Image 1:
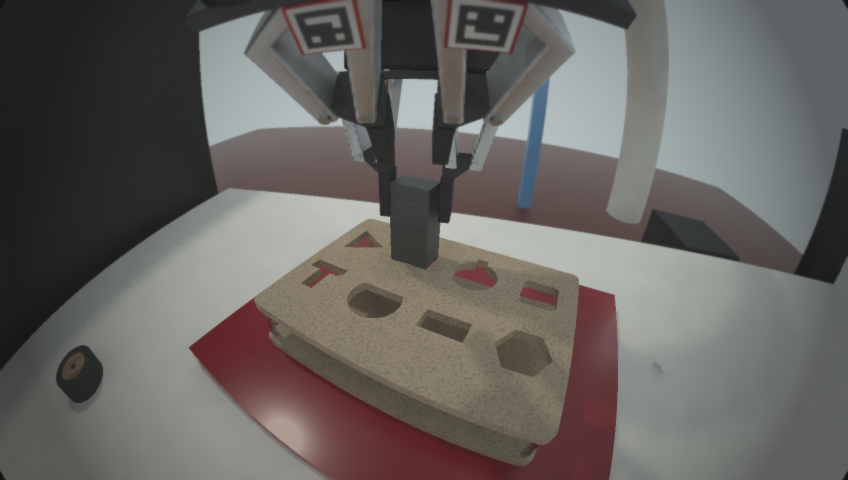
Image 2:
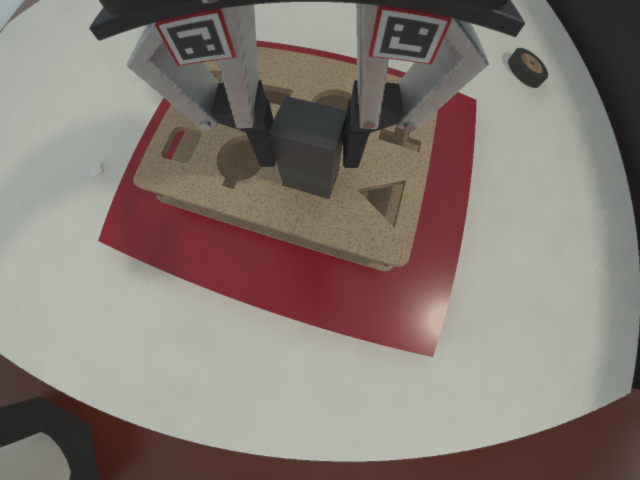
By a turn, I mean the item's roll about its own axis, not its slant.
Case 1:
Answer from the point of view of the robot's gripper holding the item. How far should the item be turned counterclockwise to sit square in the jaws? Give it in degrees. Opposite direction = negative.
16
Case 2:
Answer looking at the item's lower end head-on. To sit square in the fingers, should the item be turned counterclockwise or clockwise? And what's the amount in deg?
clockwise, 16 degrees
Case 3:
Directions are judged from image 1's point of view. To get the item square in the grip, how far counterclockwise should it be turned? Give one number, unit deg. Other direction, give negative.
16
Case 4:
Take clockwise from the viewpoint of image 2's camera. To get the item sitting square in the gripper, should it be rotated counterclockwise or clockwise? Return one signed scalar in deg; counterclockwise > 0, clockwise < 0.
16
